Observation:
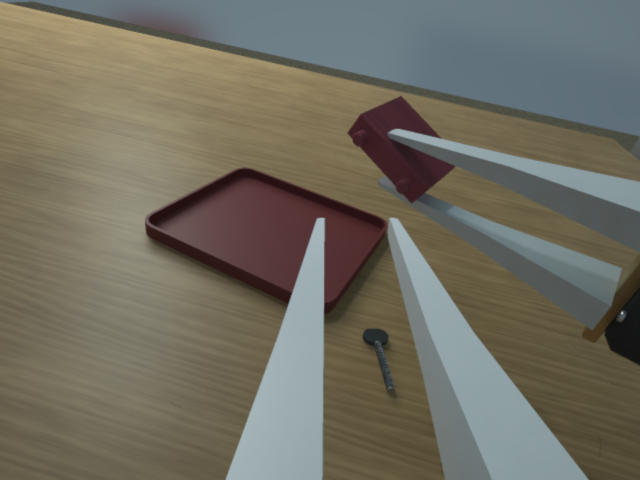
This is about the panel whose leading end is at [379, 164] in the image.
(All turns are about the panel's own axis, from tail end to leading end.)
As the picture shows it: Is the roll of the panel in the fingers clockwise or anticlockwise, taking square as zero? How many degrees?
Clockwise, 27°
